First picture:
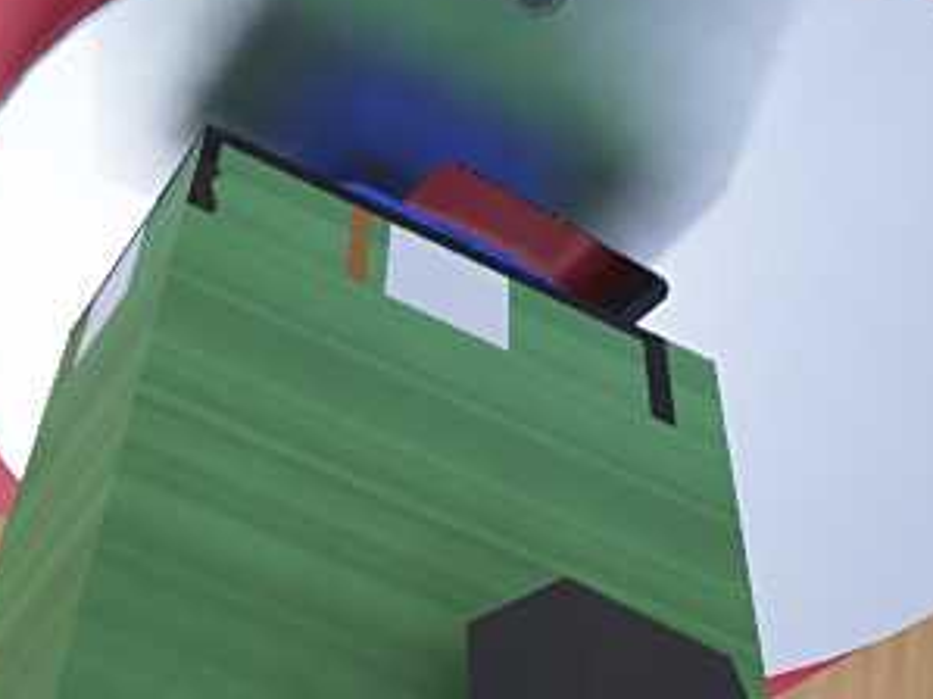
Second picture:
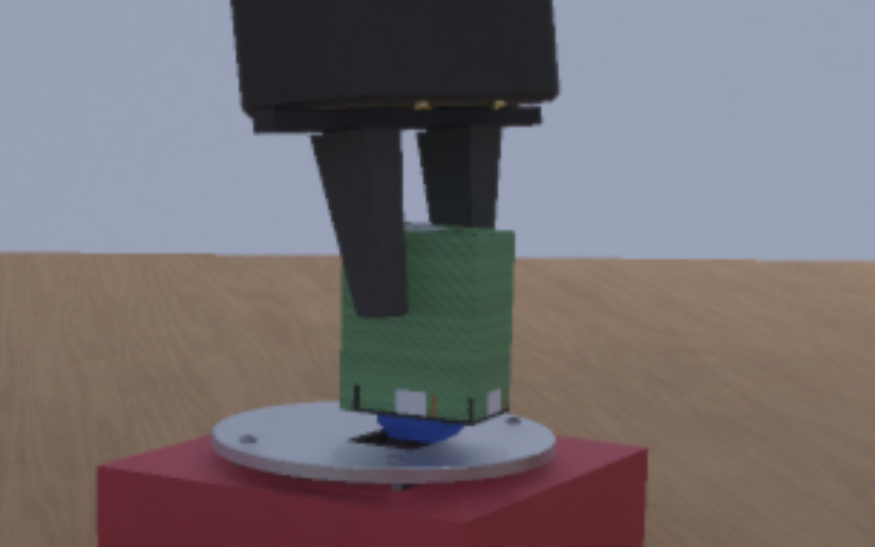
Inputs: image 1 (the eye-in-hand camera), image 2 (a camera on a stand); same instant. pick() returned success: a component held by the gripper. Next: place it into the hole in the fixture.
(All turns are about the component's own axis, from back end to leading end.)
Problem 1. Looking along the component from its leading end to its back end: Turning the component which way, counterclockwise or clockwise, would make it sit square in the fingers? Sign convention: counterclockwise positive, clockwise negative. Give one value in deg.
15
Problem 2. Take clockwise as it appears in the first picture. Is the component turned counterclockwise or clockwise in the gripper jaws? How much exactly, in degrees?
counterclockwise, 15 deg
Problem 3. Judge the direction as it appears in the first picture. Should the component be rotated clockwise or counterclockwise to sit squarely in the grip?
clockwise
